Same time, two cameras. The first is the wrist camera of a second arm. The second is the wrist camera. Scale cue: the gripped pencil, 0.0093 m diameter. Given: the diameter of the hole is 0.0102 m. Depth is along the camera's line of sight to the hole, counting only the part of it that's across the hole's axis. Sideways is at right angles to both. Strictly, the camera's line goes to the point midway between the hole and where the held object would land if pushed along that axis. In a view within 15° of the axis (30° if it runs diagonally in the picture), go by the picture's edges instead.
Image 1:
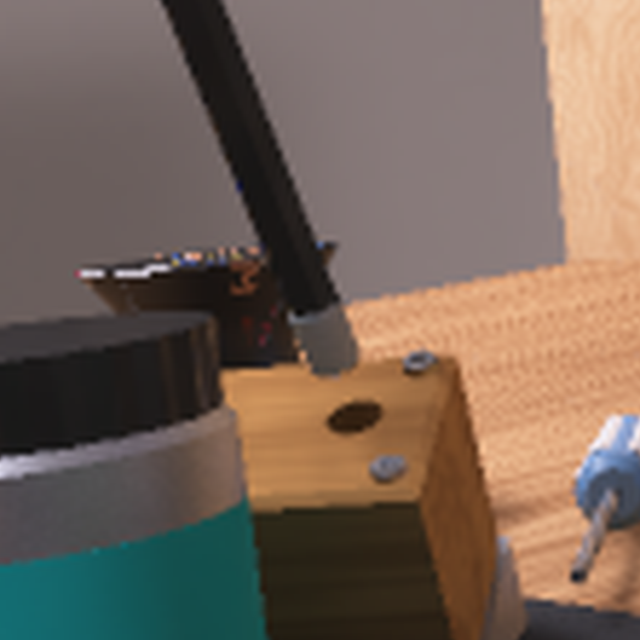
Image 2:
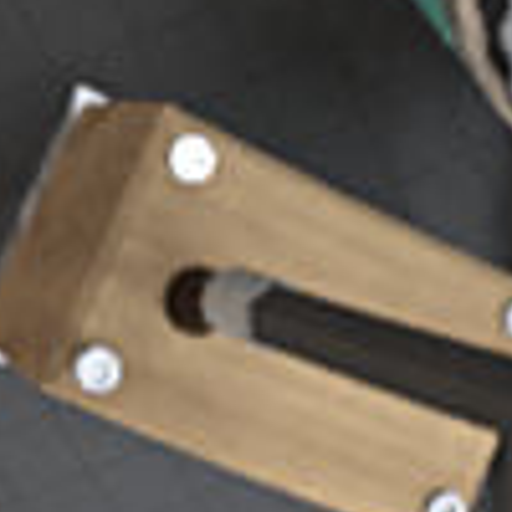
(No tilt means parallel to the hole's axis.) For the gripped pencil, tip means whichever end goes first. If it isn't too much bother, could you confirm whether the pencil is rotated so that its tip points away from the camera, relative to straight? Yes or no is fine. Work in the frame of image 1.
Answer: No

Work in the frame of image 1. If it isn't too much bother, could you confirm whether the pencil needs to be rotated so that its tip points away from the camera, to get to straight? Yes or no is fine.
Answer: Yes

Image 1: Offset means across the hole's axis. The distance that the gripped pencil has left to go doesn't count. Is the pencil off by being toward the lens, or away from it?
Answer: Toward the lens, 2 mm.

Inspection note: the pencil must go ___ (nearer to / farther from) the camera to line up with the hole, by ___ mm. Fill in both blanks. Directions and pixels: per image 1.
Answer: Farther from, 2 mm
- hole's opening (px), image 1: (354, 417)
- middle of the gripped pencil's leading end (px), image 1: (337, 365)
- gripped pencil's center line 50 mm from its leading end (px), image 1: (233, 104)
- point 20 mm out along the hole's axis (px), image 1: (328, 320)
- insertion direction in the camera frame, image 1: [0.18, 0.81, 0.56]
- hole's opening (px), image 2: (197, 300)
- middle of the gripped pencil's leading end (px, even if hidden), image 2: (232, 300)
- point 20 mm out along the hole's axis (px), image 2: (249, 319)
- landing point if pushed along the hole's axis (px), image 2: (202, 290)
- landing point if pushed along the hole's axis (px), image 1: (352, 422)

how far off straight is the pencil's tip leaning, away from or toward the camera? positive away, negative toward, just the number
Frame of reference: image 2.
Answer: -6°
